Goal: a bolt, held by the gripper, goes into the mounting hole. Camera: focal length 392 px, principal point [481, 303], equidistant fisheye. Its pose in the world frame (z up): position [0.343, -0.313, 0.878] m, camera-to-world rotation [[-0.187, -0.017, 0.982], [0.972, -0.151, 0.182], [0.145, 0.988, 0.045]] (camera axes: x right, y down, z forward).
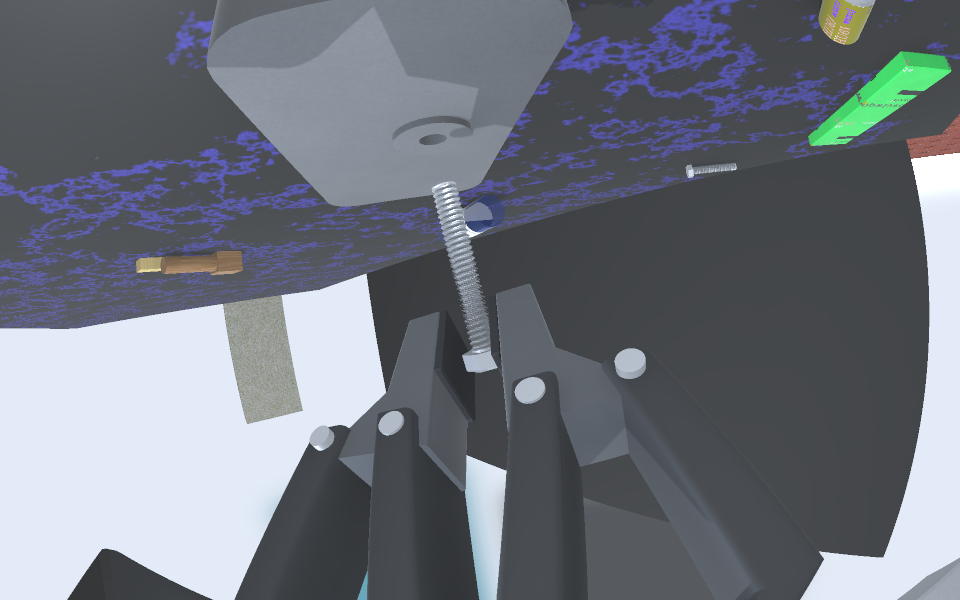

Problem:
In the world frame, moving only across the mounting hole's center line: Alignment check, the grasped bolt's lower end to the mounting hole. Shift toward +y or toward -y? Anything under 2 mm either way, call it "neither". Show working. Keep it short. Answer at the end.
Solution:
Move to the right ≈ -1.0 mm, along [-0.13, 0.99, 0.00]
Move further from the camera ≈ 0.6 mm, along [0.99, 0.13, 0.00]
y: -1.0 × 0.99 + 0.6 × 0.13 = -0.9 mm
Answer: neither

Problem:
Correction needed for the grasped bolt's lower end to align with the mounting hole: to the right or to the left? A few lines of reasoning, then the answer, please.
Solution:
Tip at [443, 185], mounting hole at [432, 139]
Gap along the axis ≈ 11.9 mm
Pushed straight in, it lands at [437, 138]
Its miss has a component of 4.5 px to the right
Scale that way ≈ 4.26 px/mm
Offset = 4.5 / 4.26 = 1.1 mm
Answer: left

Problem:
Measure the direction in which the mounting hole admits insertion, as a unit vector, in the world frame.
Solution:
[0.00, 0.00, -1.00]

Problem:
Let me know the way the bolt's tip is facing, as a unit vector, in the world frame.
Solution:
[0.04, -0.09, -0.99]

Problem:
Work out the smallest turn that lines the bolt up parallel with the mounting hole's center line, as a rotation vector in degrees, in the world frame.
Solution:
[5, 2, 0]

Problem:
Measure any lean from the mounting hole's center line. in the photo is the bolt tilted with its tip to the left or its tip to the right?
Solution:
left

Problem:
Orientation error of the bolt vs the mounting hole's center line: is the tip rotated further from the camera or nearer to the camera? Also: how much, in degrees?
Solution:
1° further
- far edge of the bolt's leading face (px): [444, 188]
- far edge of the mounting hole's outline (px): [433, 144]
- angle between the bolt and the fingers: 56°
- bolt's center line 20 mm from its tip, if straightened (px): [455, 271]
